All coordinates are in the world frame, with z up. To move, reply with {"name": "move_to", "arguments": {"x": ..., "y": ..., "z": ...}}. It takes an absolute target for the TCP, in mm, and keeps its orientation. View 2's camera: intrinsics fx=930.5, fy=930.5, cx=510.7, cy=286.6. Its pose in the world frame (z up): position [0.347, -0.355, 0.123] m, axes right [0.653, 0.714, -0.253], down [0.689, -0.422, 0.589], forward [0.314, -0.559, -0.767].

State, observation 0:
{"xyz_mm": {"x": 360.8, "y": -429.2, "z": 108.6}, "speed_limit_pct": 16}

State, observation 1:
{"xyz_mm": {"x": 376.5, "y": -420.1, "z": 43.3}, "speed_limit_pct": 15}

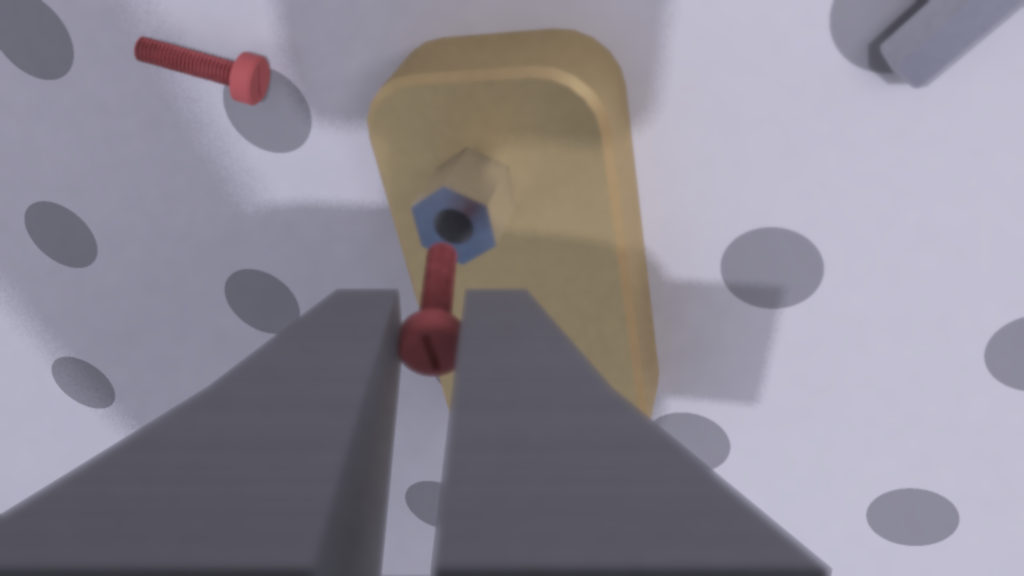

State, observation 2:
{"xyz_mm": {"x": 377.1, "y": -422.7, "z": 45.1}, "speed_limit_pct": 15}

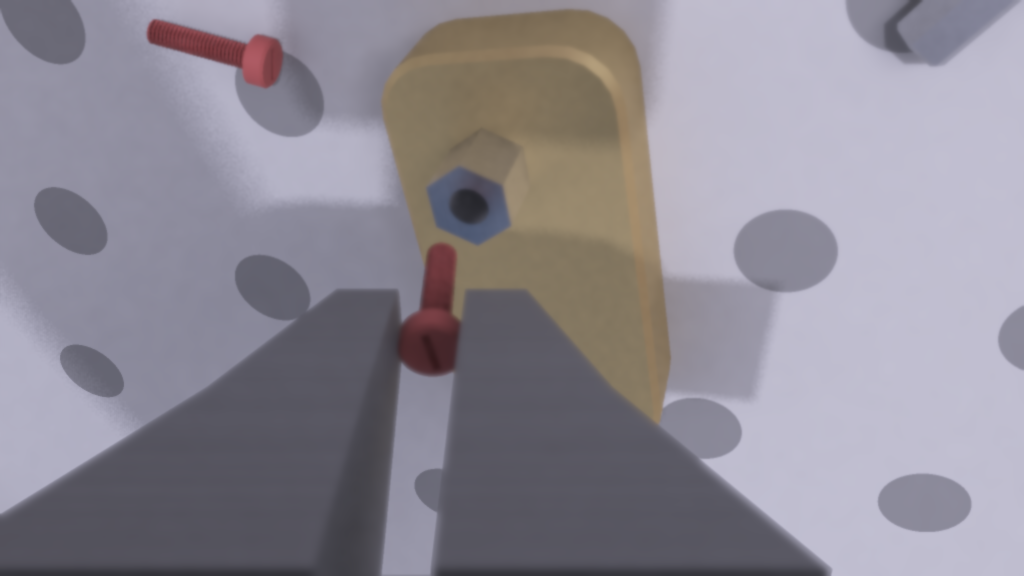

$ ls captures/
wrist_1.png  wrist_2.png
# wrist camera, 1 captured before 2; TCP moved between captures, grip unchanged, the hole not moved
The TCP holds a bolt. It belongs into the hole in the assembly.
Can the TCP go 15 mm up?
{"name": "move_to", "arguments": {"x": 377.1, "y": -422.7, "z": 60.1}}

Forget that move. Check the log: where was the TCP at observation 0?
{"x": 360.8, "y": -429.2, "z": 108.6}
